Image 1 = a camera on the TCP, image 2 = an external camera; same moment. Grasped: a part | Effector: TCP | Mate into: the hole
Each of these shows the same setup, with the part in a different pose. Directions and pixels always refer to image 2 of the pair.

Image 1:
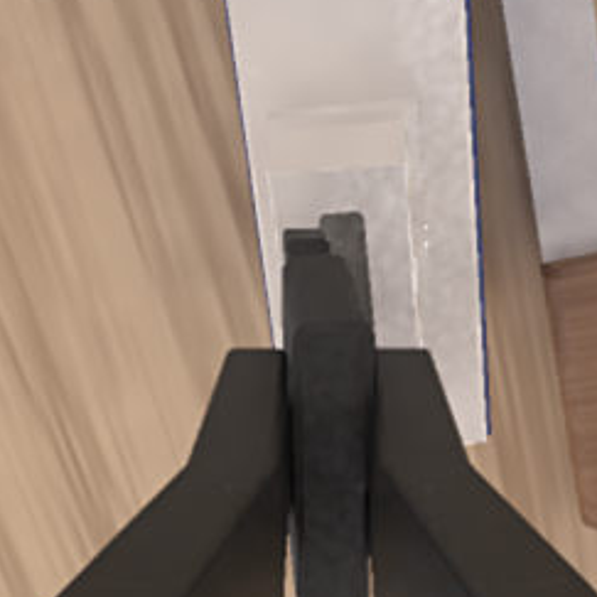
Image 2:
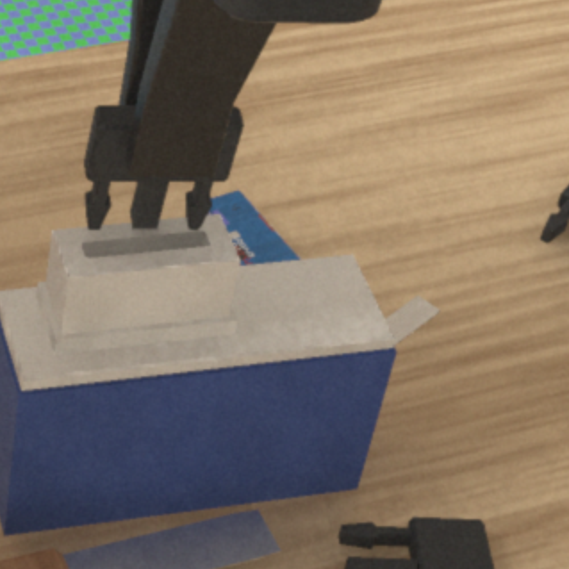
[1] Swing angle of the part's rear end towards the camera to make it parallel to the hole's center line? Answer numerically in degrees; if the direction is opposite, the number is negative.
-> -8

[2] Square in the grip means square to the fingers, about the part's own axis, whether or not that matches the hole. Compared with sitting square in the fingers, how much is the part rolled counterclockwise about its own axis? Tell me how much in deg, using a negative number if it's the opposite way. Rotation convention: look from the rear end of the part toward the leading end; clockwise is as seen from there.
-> 0

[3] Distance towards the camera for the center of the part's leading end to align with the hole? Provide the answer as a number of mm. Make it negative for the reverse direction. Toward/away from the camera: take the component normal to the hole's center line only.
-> 7.0

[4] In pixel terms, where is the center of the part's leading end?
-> [143, 221]

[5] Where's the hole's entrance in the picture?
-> [145, 244]

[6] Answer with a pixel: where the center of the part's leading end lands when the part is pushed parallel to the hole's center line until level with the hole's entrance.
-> [142, 227]

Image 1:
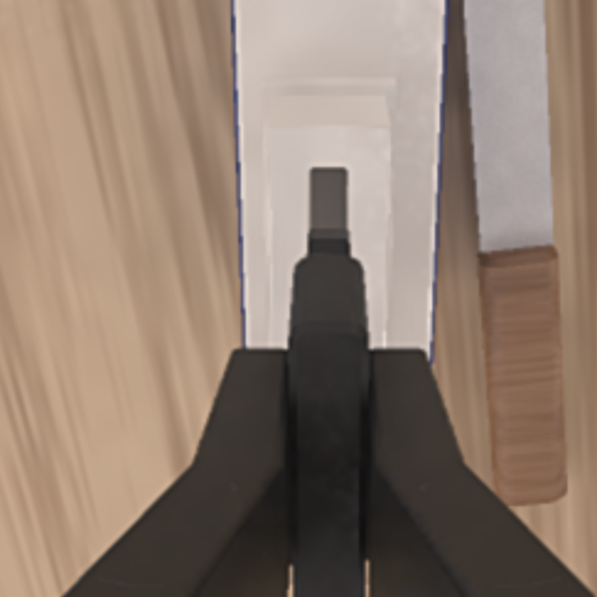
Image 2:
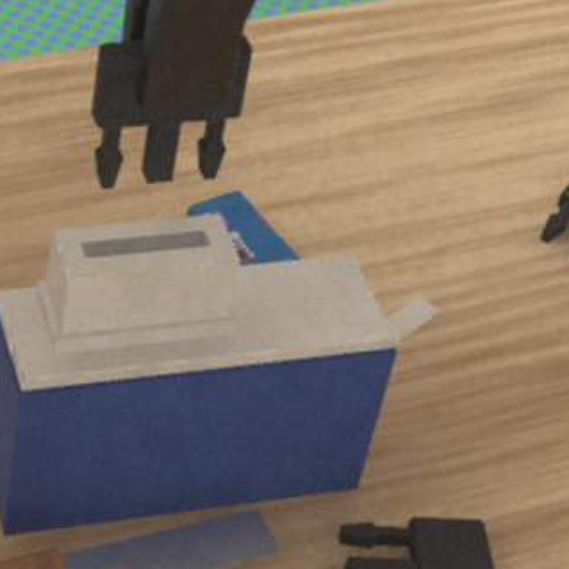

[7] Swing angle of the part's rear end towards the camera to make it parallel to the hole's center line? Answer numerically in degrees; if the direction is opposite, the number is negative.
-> 0

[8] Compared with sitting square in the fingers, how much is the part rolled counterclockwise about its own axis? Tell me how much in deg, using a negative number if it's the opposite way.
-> 0

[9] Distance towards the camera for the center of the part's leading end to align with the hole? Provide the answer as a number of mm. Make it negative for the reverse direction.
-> 0.0

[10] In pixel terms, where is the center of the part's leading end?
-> [156, 176]

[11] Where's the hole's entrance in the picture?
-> [145, 244]

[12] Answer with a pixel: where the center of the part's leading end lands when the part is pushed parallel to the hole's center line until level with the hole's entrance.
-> [145, 244]

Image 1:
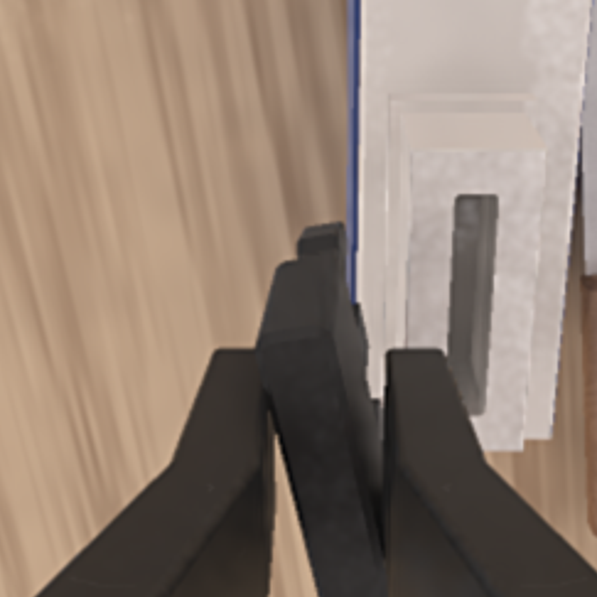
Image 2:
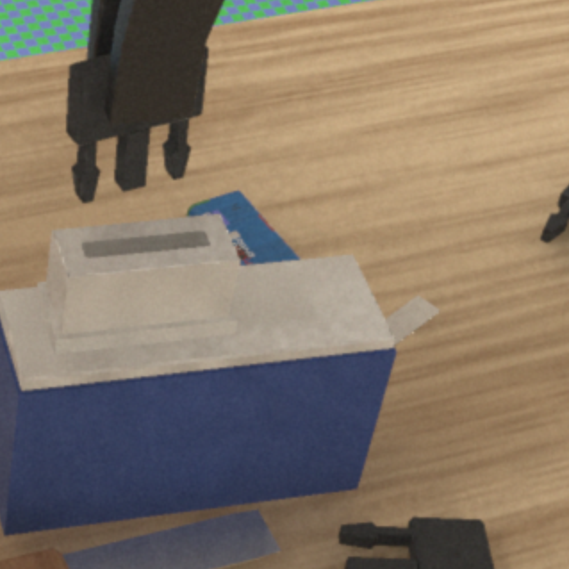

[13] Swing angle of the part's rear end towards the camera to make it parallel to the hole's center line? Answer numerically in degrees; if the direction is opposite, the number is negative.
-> 3

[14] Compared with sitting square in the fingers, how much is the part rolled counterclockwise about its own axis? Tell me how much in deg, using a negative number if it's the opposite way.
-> 12

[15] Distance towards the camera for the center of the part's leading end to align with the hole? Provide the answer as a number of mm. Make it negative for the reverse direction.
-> 18.0

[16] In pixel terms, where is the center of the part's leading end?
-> [129, 184]

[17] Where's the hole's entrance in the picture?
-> [145, 244]

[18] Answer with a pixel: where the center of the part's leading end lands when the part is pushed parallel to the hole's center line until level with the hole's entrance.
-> [127, 199]

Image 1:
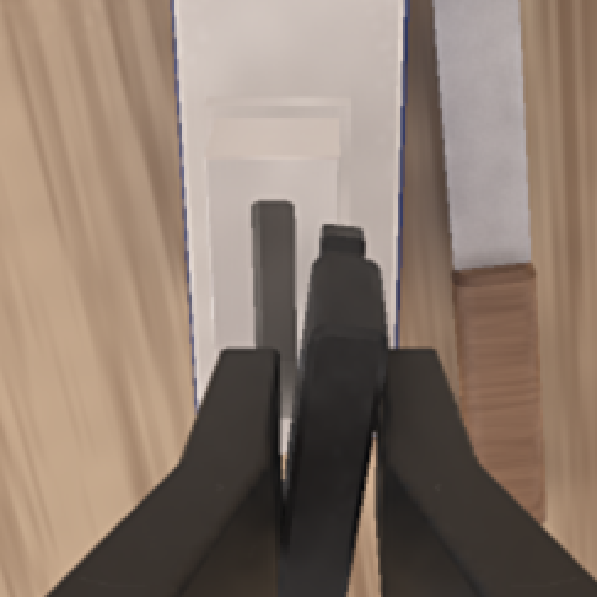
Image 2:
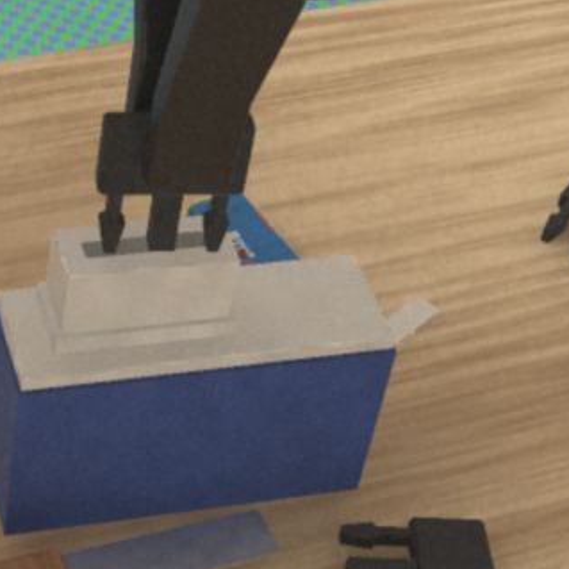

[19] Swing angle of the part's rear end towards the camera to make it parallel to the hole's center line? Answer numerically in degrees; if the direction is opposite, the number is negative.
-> 0

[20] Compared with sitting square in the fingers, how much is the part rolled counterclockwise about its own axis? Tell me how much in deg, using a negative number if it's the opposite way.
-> -7

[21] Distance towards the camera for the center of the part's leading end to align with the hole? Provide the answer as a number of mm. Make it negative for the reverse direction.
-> -7.3

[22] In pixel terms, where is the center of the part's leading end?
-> [159, 245]

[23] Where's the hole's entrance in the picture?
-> [145, 244]

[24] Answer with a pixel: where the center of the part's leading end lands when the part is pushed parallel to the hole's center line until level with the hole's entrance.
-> [156, 263]
